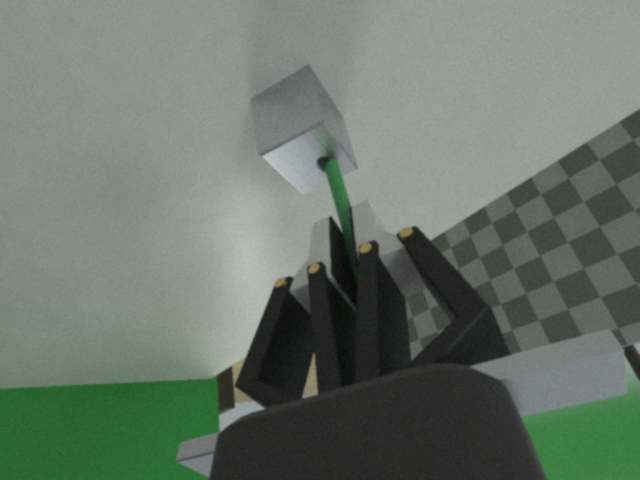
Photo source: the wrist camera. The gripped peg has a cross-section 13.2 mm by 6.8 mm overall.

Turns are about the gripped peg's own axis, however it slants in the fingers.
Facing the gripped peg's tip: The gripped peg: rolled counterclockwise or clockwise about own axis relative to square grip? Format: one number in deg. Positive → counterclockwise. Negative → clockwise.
+24
